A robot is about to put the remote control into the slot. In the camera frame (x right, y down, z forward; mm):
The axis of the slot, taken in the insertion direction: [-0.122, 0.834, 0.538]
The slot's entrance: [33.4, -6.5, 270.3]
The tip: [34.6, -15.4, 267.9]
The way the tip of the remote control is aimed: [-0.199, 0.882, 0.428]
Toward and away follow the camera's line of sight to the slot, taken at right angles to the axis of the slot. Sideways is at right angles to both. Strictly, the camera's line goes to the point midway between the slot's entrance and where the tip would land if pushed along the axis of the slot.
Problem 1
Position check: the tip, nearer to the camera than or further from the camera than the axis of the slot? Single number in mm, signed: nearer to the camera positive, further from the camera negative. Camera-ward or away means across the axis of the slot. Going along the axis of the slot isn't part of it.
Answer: -2.8
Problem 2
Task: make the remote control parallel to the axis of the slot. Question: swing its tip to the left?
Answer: No
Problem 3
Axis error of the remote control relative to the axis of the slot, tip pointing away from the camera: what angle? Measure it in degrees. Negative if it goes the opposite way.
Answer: -8
